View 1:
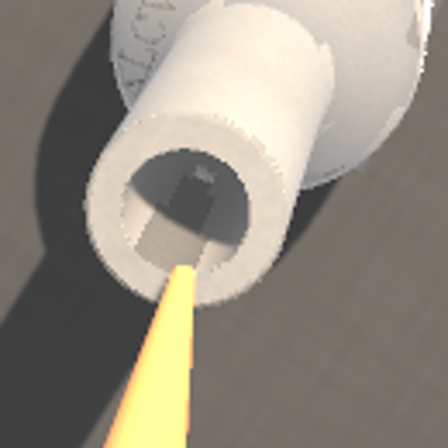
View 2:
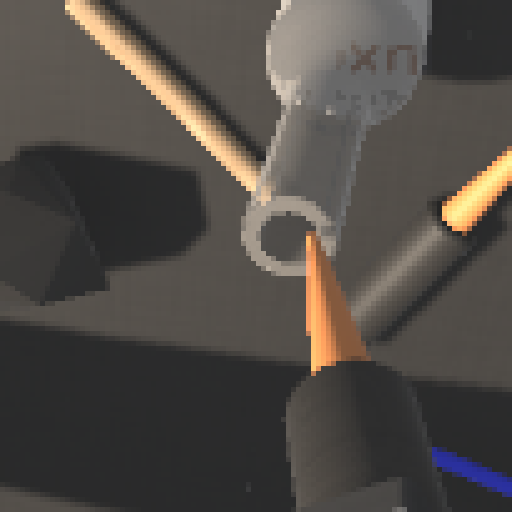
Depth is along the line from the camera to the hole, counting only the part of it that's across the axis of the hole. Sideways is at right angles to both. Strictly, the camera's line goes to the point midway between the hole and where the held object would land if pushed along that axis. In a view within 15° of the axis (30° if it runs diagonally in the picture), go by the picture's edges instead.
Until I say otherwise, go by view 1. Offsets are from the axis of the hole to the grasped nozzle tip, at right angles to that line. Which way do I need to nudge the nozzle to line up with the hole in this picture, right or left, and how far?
Left, 1.8 mm

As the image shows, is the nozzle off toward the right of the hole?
Yes

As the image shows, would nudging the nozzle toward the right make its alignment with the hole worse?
Yes

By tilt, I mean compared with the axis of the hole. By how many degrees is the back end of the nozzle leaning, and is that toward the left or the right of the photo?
6°, toward the right.

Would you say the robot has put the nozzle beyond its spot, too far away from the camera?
Yes

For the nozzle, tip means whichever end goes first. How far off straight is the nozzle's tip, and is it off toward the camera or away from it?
13°, toward the camera
